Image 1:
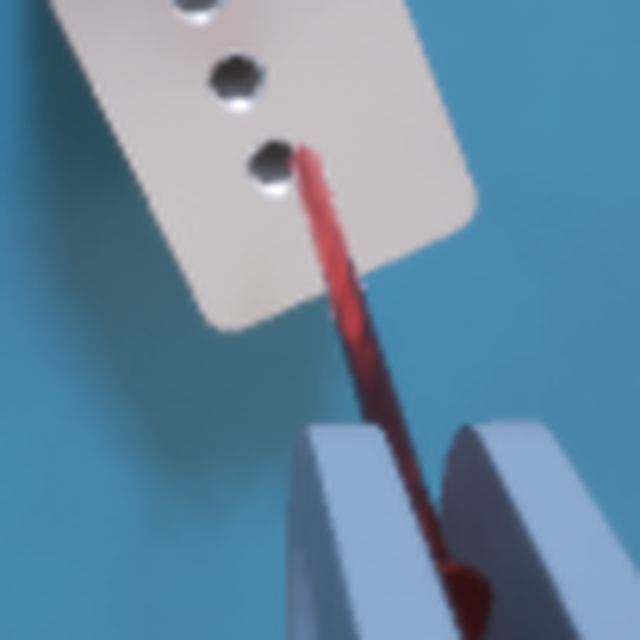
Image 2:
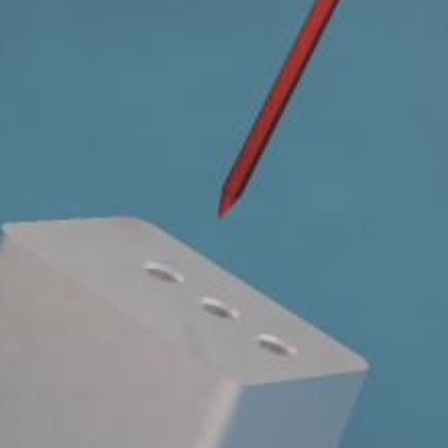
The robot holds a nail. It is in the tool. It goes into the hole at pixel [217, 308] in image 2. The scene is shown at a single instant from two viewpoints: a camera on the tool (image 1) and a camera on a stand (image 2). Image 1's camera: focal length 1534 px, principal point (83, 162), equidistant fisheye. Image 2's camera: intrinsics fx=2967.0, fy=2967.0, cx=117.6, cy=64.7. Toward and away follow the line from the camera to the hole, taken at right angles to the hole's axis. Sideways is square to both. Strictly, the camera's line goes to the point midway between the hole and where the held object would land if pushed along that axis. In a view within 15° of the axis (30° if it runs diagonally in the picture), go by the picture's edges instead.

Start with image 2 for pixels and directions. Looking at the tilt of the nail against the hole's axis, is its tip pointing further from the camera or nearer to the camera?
nearer

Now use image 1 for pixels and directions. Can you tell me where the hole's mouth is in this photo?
(237, 81)

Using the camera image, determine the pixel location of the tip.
(298, 143)

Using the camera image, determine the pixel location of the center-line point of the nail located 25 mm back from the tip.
(335, 260)

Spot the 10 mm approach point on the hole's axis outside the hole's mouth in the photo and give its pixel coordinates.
(257, 116)

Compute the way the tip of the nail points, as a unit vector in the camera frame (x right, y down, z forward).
[0.01, -0.39, 0.92]

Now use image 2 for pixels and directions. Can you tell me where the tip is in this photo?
(218, 218)

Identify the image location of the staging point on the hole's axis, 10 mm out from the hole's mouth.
(242, 242)

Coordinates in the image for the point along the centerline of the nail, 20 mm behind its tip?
(283, 88)

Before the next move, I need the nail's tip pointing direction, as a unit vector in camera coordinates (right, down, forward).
[-0.43, 0.88, 0.21]

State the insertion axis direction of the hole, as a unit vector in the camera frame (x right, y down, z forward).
[-0.33, 0.91, 0.26]

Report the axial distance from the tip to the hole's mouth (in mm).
12.0 mm

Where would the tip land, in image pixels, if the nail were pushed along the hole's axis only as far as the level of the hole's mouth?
(188, 297)

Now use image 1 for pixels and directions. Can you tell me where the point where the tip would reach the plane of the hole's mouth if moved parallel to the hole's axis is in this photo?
(271, 100)

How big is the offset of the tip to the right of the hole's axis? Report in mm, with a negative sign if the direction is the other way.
2.0

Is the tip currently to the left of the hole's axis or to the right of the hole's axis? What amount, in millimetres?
right, 2.0 mm

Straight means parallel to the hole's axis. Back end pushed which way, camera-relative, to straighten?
Away from the camera.

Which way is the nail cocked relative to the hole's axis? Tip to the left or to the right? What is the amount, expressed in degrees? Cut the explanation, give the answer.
right, 6 degrees
